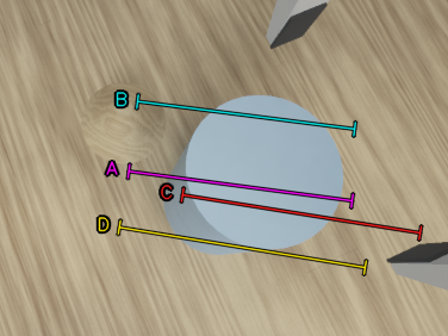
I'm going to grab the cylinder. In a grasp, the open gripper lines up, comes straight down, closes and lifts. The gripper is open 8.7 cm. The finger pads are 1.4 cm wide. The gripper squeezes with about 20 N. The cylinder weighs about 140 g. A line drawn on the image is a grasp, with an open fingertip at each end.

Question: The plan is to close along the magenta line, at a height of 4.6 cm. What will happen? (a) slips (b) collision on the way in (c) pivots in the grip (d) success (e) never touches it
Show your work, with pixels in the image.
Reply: Open fingertips: (128, 171) and (352, 200)
Way in: clear.
The fingers overlap it by 3.3 cm from their tips.
Width at the pads: 5.0 cm
Once gripped, the pads press on it head-on.
Weight: about 140 g
Center of mass: (235, 188), 0.1 cm horizontally from the middle of where it's gripped
The pads can hold that.
Answer: d
